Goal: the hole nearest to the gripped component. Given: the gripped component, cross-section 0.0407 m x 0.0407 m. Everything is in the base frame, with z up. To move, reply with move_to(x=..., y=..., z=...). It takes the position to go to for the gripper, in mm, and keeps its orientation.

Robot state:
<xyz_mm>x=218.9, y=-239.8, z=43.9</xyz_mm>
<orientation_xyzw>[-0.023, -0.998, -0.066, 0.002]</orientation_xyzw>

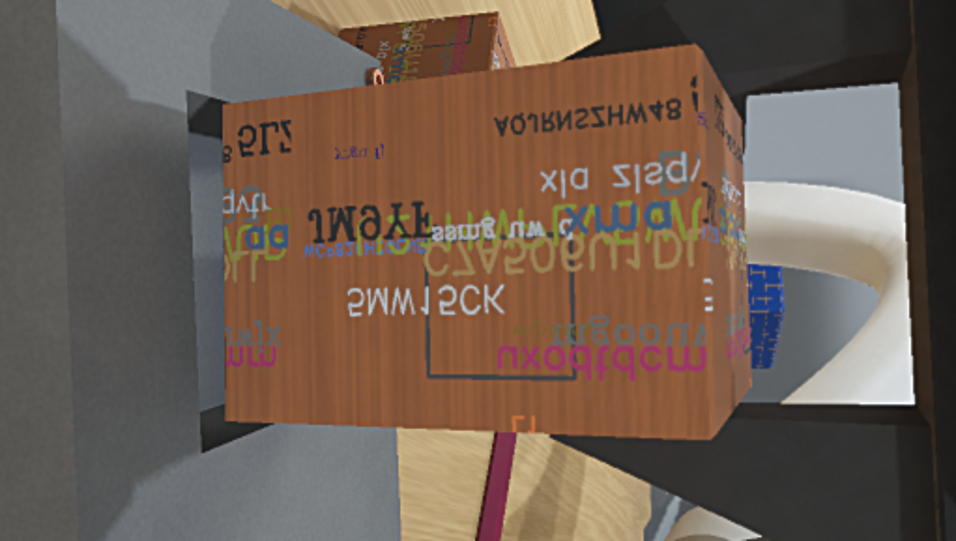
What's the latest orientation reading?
[-0.023, -0.998, -0.066, 0.002]
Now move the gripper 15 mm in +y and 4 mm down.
move_to(x=218.9, y=-224.8, z=39.9)
